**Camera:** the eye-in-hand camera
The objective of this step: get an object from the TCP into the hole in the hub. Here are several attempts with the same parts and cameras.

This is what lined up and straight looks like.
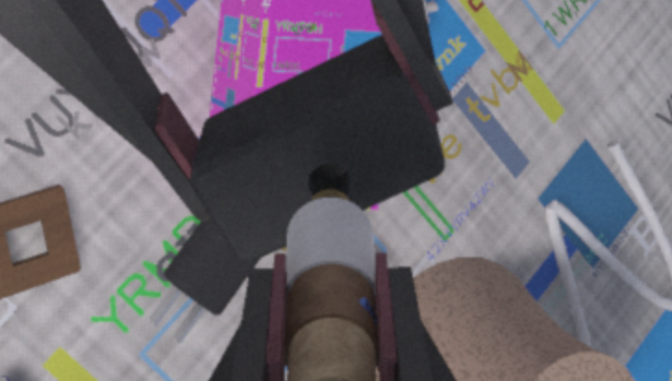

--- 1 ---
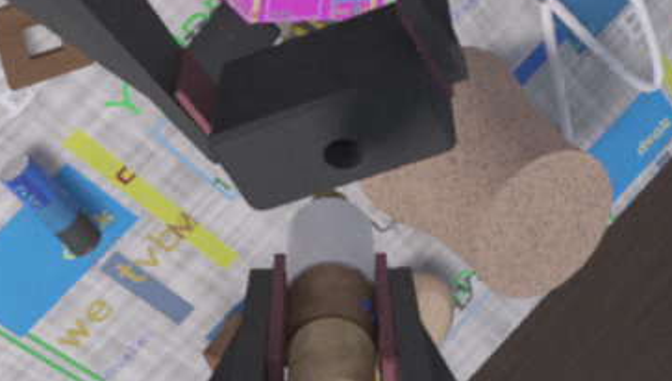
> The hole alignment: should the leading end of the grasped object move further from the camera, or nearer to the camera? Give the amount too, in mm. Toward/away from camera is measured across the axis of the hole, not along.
Further, 2.5 mm
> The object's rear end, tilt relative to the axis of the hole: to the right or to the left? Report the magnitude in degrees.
Right, 1.0°
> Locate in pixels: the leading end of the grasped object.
(330, 207)
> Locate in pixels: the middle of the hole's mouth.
(343, 155)
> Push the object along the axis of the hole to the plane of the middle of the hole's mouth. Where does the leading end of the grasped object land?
(331, 143)

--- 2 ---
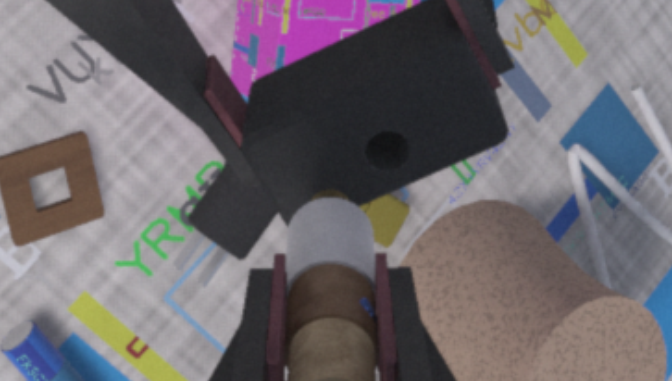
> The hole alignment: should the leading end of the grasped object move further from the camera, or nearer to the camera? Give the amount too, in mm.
Nearer, 7.5 mm
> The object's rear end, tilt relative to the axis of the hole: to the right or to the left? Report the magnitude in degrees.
Right, 0.3°
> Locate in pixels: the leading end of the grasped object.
(330, 207)
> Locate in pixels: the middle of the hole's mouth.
(387, 151)
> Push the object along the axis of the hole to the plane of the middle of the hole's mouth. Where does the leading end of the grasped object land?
(329, 197)

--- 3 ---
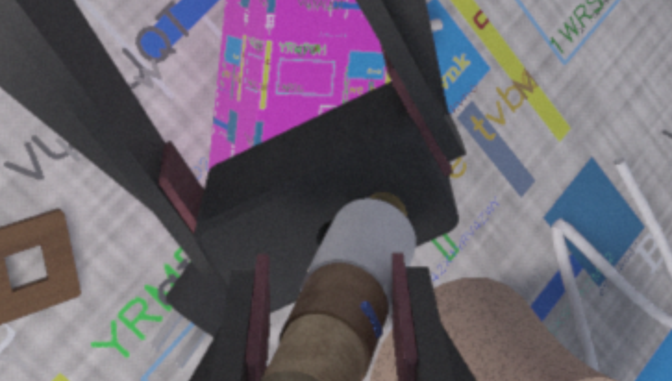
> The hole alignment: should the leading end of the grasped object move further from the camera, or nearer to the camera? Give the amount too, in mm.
Further, 5.0 mm
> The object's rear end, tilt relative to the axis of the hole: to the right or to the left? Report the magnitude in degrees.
Left, 15.5°
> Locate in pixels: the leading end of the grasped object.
(385, 210)
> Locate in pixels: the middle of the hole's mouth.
(339, 239)
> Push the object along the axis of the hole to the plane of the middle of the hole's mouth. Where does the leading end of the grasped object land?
(385, 207)

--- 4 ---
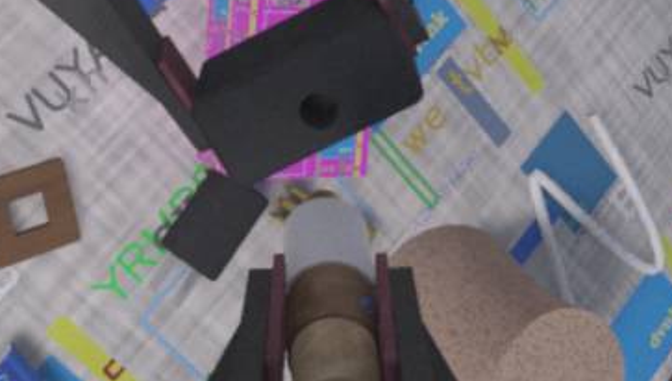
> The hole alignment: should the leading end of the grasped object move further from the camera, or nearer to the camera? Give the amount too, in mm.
Nearer, 4.4 mm
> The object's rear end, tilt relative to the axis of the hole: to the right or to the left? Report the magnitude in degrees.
Right, 1.2°
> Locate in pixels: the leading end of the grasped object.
(322, 207)
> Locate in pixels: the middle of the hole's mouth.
(318, 111)
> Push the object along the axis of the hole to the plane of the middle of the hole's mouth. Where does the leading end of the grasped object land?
(320, 134)

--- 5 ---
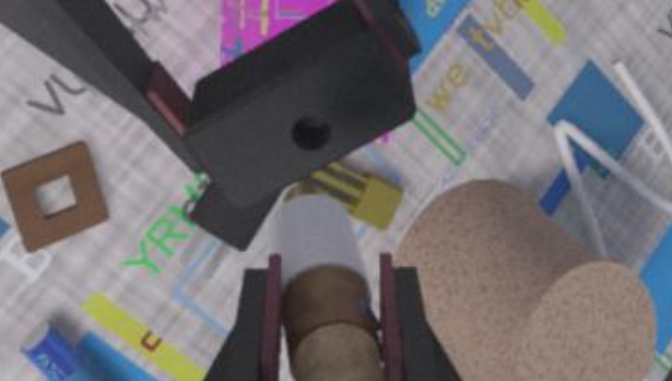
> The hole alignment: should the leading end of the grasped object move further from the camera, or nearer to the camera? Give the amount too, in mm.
Further, 1.2 mm
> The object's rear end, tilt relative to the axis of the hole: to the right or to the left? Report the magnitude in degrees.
Right, 7.2°
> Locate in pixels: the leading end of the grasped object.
(303, 200)
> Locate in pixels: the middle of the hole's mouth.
(311, 134)
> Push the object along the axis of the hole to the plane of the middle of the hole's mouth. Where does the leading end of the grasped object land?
(305, 127)

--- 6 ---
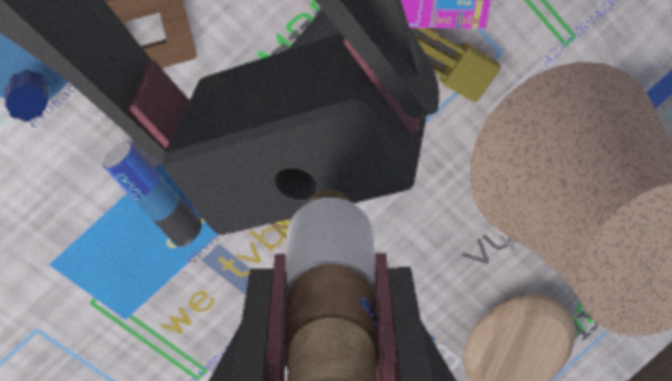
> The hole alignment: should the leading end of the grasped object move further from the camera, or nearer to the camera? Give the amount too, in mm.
Further, 1.3 mm
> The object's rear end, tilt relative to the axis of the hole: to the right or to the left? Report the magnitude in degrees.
Right, 7.4°
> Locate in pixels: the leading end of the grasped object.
(330, 207)
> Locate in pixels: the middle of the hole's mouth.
(295, 184)
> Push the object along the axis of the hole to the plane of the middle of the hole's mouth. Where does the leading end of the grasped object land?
(334, 190)

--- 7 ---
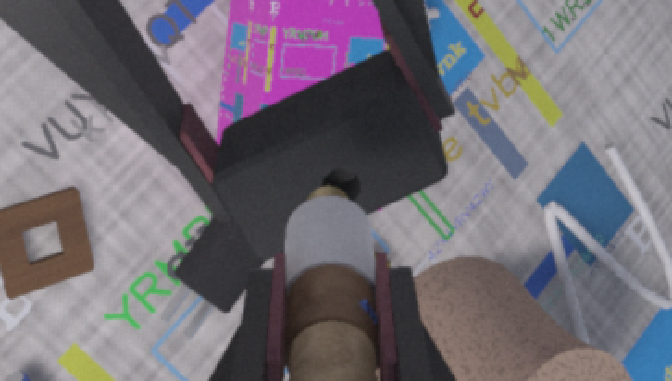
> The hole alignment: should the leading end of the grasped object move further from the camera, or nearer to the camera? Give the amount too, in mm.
Further, 8.0 mm
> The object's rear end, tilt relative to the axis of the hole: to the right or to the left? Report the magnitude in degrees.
Right, 0.6°
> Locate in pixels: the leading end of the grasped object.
(328, 203)
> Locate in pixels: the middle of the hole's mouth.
(341, 187)
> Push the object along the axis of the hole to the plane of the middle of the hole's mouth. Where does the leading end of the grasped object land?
(327, 145)
